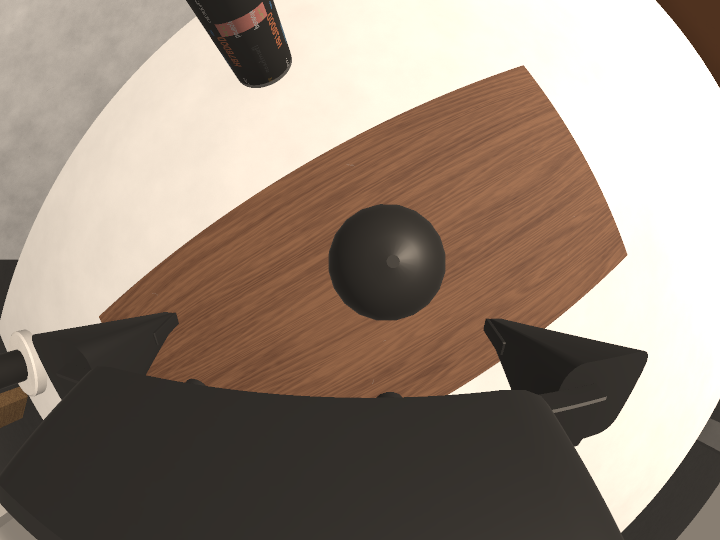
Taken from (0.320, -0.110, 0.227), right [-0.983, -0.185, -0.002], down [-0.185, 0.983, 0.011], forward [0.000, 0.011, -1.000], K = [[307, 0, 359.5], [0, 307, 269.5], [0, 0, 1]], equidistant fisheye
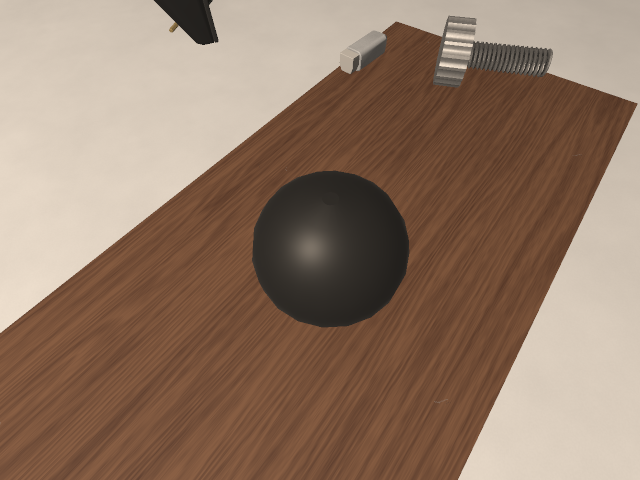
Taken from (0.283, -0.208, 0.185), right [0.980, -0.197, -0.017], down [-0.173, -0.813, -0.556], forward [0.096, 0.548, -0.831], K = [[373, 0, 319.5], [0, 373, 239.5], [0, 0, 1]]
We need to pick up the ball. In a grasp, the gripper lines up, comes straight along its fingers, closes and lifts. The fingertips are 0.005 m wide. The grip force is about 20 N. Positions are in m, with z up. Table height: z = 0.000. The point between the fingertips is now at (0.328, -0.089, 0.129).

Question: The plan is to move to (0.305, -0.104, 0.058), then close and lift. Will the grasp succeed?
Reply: No

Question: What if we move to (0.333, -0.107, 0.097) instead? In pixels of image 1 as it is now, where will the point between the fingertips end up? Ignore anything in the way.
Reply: (328, 267)

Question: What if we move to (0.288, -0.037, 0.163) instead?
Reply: (422, 534)

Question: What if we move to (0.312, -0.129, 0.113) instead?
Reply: (389, 220)

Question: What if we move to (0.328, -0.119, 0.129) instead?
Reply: (340, 234)
